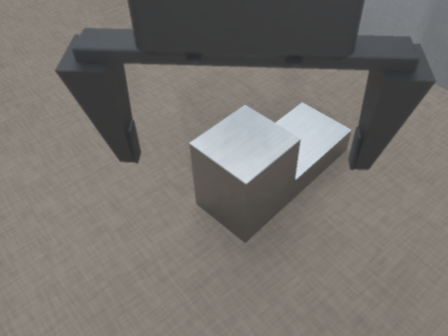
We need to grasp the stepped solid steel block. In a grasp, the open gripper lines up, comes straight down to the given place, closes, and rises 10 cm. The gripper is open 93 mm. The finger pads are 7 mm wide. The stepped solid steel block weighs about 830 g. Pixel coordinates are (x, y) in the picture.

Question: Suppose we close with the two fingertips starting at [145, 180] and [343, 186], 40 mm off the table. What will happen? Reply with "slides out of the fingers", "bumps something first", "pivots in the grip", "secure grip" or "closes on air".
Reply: slides out of the fingers
